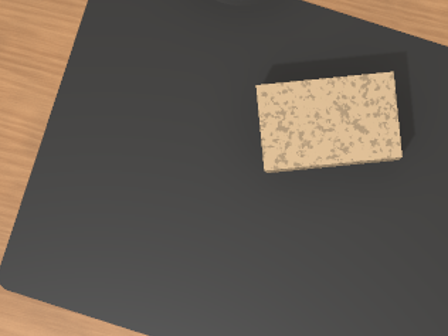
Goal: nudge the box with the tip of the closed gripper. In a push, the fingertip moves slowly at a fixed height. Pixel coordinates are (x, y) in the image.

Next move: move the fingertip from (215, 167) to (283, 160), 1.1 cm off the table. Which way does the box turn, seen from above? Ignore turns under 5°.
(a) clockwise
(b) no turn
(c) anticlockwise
c
